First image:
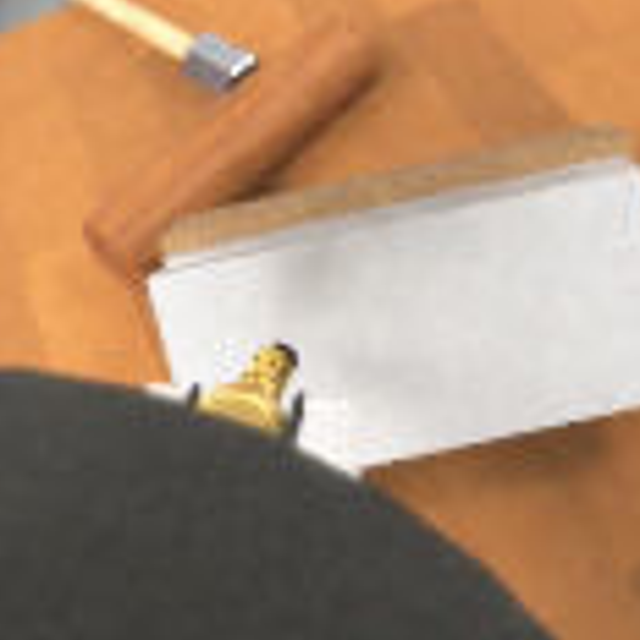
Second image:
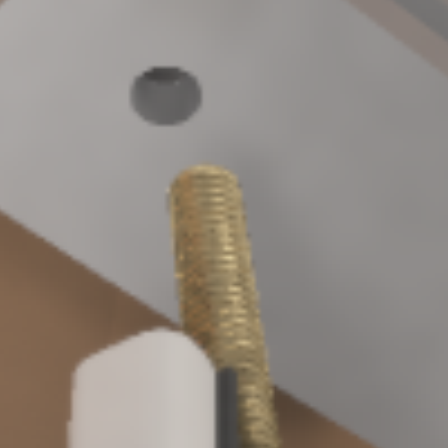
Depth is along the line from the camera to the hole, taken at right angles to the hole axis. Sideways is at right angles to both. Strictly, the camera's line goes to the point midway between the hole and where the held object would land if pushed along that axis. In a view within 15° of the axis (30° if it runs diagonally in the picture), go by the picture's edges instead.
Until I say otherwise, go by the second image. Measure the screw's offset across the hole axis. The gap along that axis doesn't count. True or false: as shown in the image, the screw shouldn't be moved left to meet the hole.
False

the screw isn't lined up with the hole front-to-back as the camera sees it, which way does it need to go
back, away from the camera

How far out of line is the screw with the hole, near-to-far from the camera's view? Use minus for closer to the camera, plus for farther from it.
-1 mm

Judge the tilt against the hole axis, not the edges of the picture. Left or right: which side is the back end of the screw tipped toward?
Right

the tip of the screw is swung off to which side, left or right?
left

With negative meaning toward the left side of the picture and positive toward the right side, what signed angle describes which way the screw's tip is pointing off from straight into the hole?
-3°
